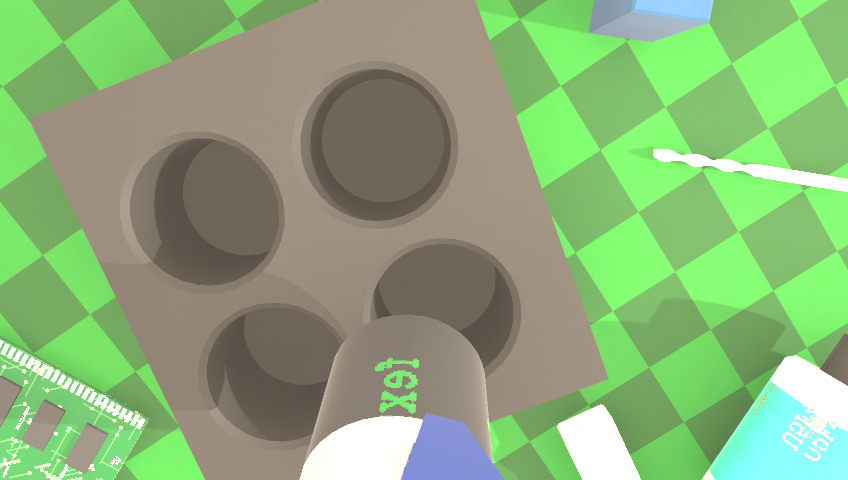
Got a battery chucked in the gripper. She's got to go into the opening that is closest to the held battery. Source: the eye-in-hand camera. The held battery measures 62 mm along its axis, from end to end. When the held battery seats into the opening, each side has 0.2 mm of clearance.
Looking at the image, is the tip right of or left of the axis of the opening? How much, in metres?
0.008 m left

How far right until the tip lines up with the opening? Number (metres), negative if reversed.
0.008

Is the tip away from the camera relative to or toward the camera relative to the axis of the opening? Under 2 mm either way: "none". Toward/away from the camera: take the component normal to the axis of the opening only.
away

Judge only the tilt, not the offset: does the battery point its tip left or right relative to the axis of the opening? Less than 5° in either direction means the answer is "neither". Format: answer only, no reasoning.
neither

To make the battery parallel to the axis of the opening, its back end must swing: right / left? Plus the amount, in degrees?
3° right

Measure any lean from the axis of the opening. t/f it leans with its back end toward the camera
false

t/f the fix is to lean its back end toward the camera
true

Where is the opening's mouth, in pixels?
(442, 316)

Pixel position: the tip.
(408, 380)

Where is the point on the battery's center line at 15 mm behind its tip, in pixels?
(403, 426)

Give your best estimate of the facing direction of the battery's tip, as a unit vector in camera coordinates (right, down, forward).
[0.03, -0.39, 0.92]

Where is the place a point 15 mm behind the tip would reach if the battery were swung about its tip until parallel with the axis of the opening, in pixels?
(407, 411)

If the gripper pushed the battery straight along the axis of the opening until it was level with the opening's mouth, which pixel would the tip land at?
(408, 359)
